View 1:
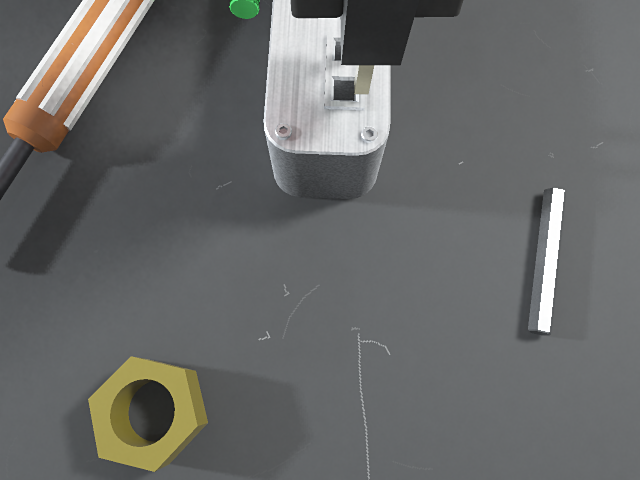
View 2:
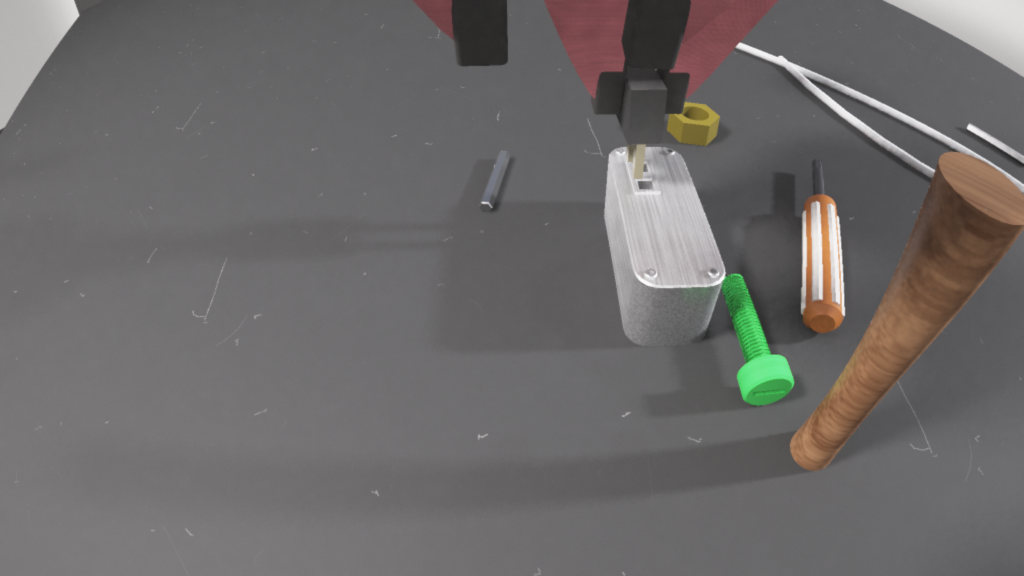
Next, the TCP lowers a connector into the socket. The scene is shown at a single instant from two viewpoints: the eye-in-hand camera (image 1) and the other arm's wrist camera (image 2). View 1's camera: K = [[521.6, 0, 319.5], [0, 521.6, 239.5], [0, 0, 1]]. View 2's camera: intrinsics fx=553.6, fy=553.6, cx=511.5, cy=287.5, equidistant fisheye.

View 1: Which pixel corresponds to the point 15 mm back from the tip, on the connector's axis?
(366, 29)

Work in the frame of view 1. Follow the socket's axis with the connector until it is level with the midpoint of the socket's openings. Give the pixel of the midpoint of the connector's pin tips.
(359, 73)

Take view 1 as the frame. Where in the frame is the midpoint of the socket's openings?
(345, 68)

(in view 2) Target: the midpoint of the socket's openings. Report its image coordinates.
(643, 175)

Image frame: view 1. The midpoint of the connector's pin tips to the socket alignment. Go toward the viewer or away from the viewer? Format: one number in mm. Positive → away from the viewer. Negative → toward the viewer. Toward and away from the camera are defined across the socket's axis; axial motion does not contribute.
1.1

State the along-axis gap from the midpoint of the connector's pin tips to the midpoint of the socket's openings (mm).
2.7

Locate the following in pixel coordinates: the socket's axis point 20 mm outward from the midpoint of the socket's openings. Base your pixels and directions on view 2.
(648, 133)

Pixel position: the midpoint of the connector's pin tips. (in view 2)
(634, 167)

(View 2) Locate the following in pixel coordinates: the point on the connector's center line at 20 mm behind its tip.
(637, 125)

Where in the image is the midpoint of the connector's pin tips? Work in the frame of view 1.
(360, 67)

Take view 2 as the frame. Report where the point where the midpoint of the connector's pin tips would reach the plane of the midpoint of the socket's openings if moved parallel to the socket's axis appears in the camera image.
(633, 173)

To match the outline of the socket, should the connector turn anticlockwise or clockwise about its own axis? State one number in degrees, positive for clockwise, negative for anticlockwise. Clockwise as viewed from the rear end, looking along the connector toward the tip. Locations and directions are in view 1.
3

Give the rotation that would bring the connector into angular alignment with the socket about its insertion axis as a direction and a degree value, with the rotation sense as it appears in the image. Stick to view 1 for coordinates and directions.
clockwise 3 deg
